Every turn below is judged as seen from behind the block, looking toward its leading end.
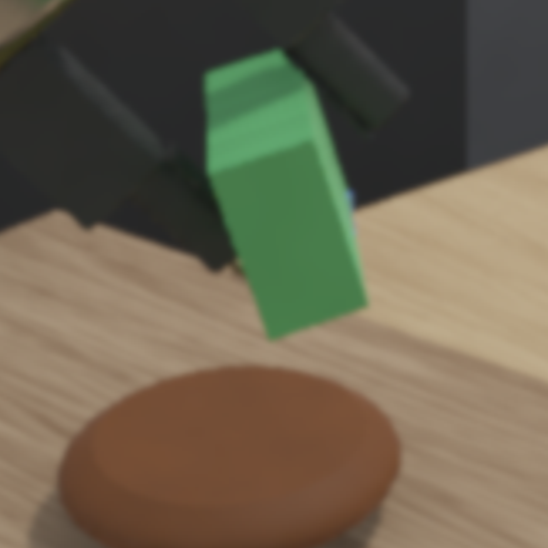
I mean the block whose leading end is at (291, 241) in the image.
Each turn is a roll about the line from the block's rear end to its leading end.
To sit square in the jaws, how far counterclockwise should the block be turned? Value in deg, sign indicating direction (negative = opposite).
-25

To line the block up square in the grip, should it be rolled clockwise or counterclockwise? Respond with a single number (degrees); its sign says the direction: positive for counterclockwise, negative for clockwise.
-25
